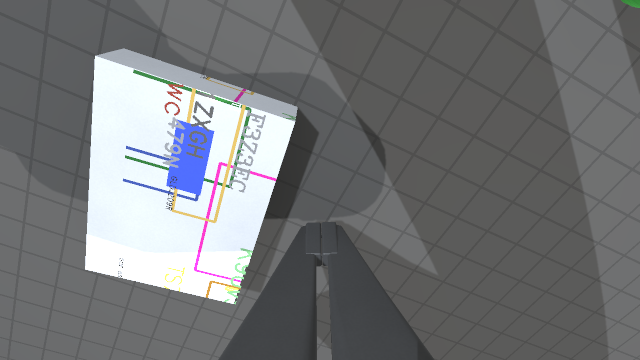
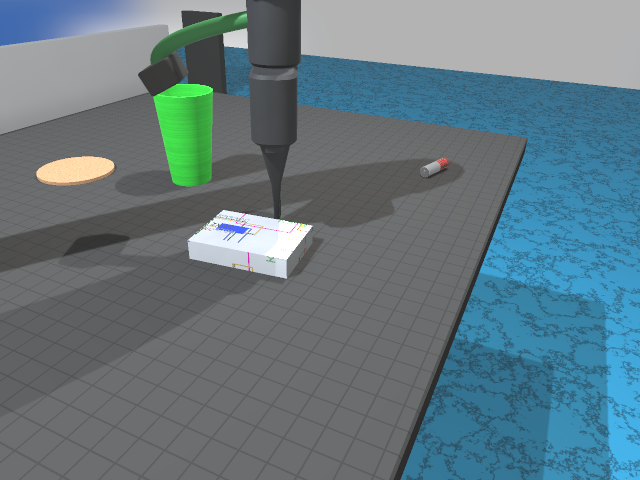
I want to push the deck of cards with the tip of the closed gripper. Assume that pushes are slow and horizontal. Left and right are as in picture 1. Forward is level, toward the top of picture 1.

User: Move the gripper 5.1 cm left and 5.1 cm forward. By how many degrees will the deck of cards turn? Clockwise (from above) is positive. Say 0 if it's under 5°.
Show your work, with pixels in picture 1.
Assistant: The push goes from [321, 227] to [193, 124].
In picture 1, it goes mostly left.
The center of mass is at [186, 191].
The push's line passes above the center of mass.
Pushing left, above the center of mass, turns it counterclockwise.
Answer: -41

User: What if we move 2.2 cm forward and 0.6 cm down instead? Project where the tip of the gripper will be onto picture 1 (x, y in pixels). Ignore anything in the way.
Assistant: [321, 180]

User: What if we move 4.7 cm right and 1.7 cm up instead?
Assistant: [431, 250]
